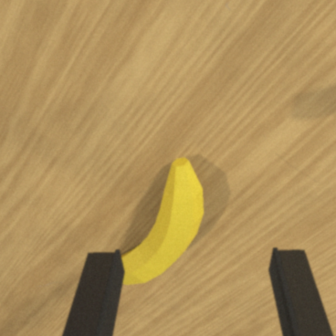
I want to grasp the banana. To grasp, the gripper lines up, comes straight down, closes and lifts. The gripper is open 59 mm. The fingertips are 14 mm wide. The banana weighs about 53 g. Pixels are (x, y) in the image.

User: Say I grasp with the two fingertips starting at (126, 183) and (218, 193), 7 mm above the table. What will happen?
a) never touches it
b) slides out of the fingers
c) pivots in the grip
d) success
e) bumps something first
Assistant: d
